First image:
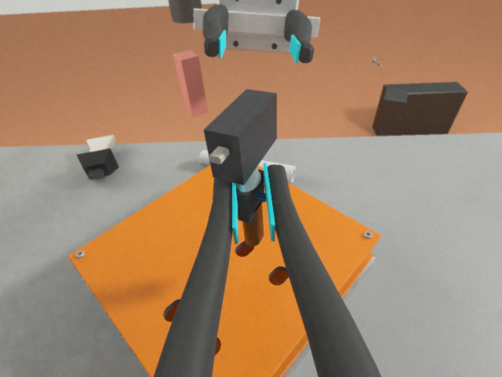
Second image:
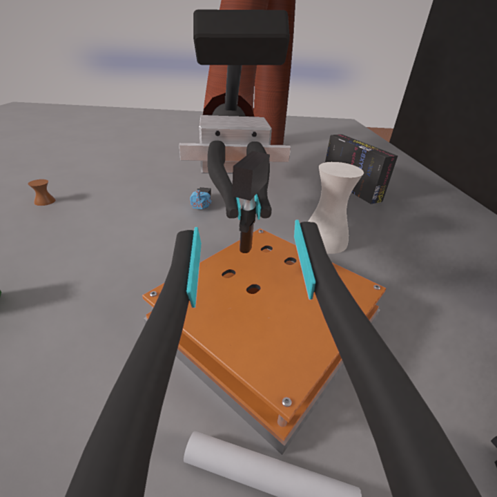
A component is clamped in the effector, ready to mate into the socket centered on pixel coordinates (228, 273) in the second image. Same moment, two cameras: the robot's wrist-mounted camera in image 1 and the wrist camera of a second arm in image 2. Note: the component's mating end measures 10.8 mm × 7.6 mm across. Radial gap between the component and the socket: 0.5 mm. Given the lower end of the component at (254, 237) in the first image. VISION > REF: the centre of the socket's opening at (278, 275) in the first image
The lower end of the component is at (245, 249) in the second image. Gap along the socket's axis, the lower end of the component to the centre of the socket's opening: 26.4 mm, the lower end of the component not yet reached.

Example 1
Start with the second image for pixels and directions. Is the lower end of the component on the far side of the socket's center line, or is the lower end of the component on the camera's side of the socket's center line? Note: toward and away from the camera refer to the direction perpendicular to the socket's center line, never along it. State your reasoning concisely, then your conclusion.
The second image: bottom at (245, 249), socket at (228, 273)
The first image: bottom at (254, 237), socket at (278, 275)
Let g be the gap along the axis, d the offset away from the second image's camera, and s the offset to the right in the second image
s ≈ 11.7 mm
In the second image it looks 17.4 mm out along the axis: 0.77 g + 0.63 d - 0.02 s = 17.4
In the first image it looks 16.4 mm out along the axis: 0.5 g - 0.87 d - 0.04 s = 16.4
Solving: g = 26.4 mm, d = -4.2 mm
So: camera's side
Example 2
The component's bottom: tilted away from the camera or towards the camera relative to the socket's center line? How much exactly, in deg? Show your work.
If it were straight, the component would be seen about 55° from end-on
It's seen about 54° from end-on
Its top leans 55 - 54 = 1° towards the camera, so its bottom points away from the camera
So: away, 1 deg
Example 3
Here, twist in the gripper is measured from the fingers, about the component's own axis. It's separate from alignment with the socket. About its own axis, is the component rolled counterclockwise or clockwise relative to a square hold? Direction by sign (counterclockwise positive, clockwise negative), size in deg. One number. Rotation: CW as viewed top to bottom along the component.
-28
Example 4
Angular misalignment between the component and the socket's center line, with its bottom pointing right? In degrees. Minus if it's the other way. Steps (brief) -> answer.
Bottom at (245, 249)
50 mm back along its center line: (250, 183)
If it were straight, that would be at (249, 182)
The difference has a component of 1.3 px right
At about 1.63 px/mm, that's 1.3 / 1.63 = 0.8 mm
Its top leans asin(0.8 / 50) = 1° that way, so its bottom points left
So: -1
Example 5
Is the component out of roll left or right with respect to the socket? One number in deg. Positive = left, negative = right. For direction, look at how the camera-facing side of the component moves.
-19
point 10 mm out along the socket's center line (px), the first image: (279, 265)
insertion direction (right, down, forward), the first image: [0.05, 0.72, 0.69]
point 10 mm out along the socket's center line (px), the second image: (228, 263)
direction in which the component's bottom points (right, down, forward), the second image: [-0.07, 0.80, 0.59]
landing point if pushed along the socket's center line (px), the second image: (243, 277)
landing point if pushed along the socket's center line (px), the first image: (256, 267)
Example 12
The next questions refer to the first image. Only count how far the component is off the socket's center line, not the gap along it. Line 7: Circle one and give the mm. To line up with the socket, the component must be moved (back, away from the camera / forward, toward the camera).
Forward, toward the camera, 4.7 mm
